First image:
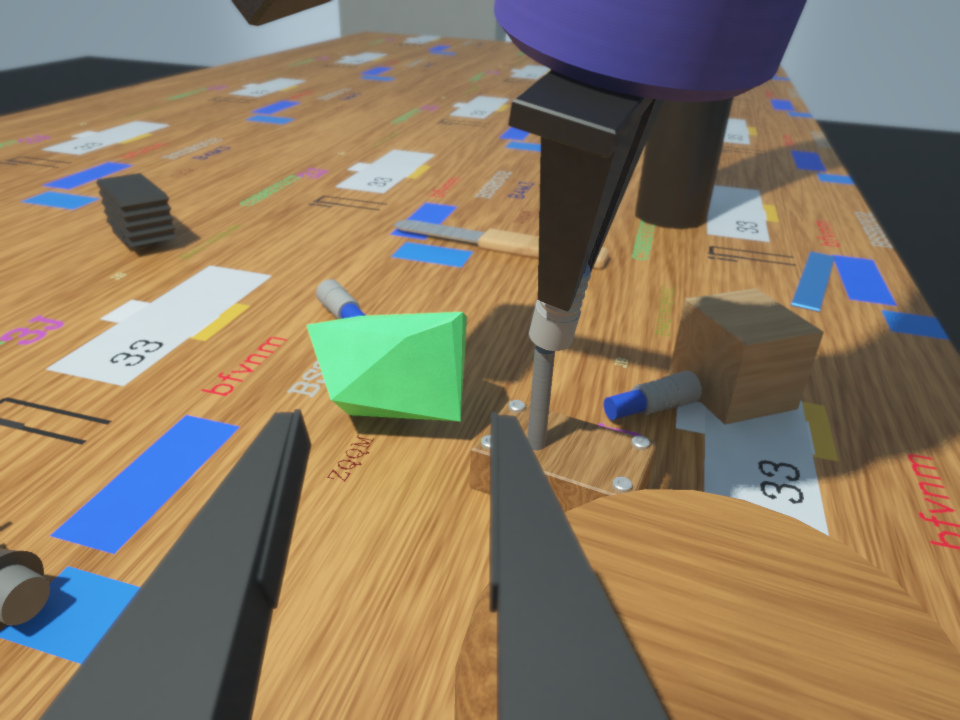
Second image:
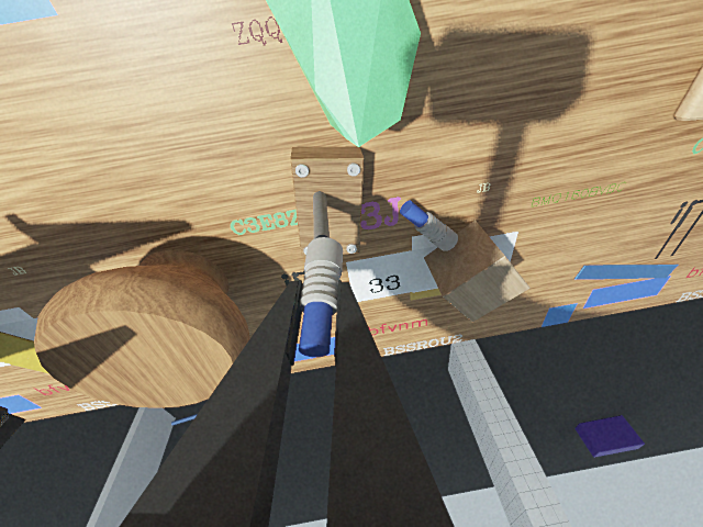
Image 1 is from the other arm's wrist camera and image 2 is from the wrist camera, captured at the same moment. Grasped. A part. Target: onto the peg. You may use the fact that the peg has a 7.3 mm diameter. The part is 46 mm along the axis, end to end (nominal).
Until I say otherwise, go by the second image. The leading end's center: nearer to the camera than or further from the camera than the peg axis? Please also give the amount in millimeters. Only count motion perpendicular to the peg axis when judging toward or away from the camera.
1 mm further
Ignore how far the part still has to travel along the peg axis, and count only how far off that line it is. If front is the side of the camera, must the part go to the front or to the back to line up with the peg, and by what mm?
To the front, 1 mm.
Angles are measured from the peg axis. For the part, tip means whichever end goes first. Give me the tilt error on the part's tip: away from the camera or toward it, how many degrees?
Toward the camera, 10.3°
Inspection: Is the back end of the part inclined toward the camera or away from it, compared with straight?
The back end is inclined 10.3° away from the camera.
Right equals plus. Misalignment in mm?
1 mm
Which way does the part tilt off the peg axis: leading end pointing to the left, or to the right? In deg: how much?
7.3° right
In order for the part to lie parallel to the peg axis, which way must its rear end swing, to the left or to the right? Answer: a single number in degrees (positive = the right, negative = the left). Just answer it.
7.3
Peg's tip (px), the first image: (545, 349)
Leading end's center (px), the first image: (550, 336)
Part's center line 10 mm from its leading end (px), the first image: (556, 314)
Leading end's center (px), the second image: (325, 249)
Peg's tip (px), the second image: (321, 241)
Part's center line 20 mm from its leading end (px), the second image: (321, 286)
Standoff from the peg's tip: 5 mm
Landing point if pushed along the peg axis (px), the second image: (325, 243)
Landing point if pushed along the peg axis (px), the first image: (549, 348)
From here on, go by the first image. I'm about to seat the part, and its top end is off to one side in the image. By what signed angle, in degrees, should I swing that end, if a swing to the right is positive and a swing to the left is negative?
-7.5°
